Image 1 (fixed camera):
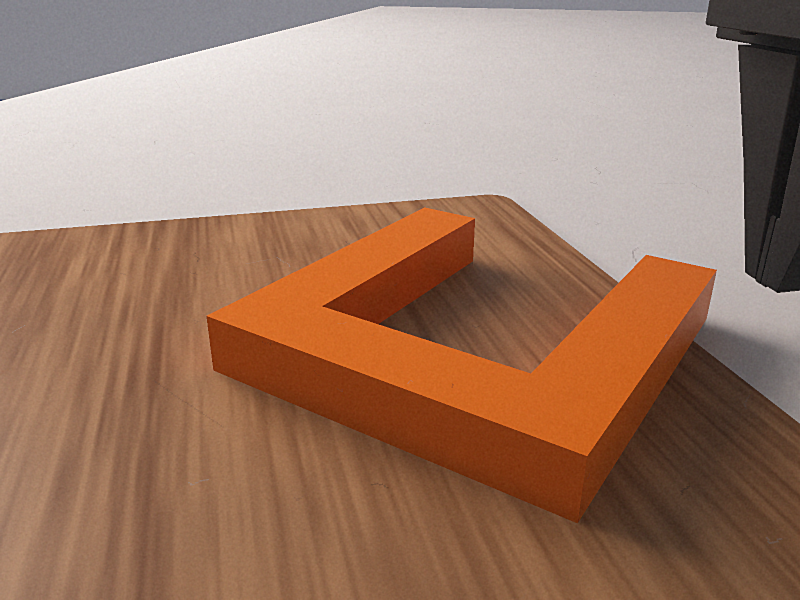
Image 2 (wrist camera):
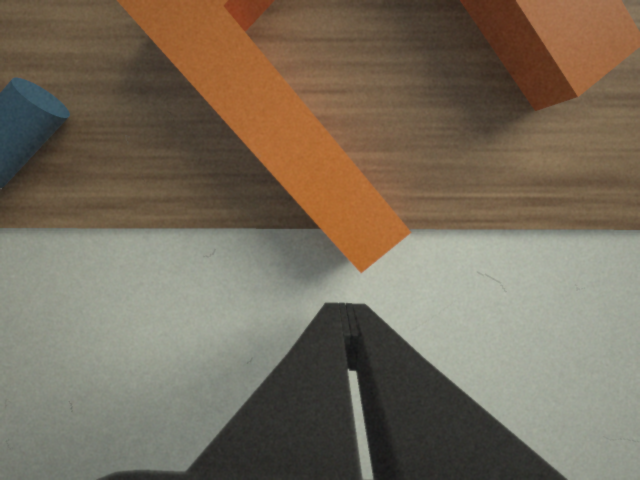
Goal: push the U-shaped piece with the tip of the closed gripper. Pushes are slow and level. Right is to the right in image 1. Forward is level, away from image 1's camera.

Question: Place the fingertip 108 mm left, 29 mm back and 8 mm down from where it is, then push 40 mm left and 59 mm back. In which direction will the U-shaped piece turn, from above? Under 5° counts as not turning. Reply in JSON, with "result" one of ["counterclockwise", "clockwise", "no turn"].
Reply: {"result": "no turn"}
